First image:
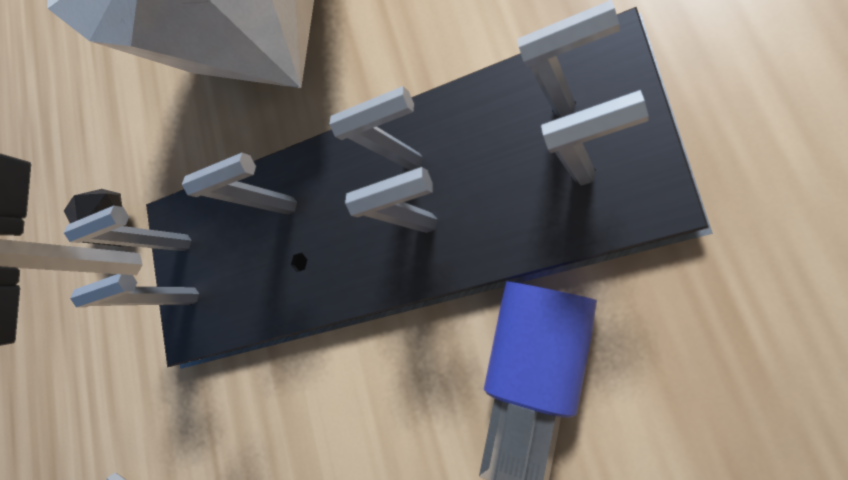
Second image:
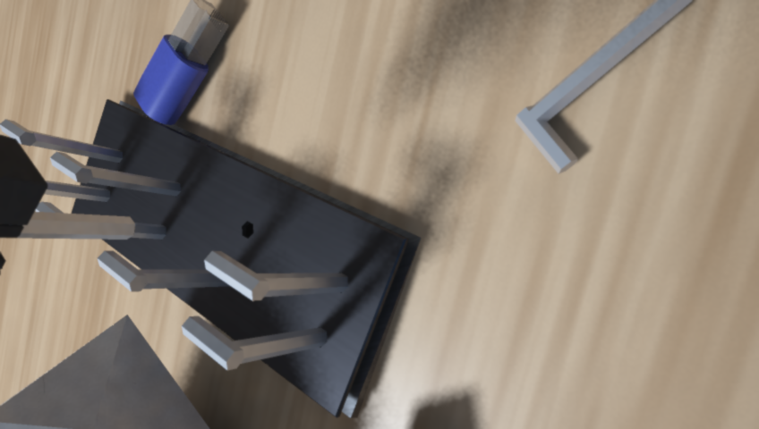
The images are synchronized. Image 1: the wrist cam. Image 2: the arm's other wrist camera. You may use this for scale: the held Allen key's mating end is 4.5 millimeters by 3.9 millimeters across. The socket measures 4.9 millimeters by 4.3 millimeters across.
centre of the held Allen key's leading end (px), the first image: (135, 264)
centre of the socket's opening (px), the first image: (299, 262)
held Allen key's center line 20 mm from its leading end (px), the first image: (10, 254)
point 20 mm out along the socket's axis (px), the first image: (240, 256)
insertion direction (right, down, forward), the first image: [0.38, 0.09, 0.92]
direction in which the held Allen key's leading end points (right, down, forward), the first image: [0.42, 0.11, 0.90]
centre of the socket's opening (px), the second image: (247, 229)
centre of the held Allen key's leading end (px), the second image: (129, 228)
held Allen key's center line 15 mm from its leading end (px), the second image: (46, 225)
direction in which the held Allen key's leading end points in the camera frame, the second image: [0.49, 0.06, 0.87]
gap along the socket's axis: 38.3 mm
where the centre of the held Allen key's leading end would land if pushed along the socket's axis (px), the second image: (267, 239)
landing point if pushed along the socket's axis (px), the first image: (272, 272)

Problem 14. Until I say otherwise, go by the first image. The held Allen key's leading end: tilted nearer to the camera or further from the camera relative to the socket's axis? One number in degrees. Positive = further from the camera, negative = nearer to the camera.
-3

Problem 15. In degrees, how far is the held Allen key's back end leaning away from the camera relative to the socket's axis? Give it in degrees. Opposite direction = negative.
3

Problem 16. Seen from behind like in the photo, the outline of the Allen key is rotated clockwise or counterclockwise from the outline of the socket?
clockwise

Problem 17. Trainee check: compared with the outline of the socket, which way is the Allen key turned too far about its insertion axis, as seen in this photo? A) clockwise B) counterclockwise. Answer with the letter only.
A

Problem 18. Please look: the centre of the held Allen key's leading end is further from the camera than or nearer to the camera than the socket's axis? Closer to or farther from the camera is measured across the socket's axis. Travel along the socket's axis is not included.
further

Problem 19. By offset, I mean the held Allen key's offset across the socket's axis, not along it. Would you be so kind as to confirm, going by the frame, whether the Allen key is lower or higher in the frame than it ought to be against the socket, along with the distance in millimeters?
Lower, 2.9 mm

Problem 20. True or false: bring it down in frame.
False

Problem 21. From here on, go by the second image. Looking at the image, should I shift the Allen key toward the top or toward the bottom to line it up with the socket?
Shift it toward the top of the image.

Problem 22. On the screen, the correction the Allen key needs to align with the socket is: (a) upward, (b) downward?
(a) upward
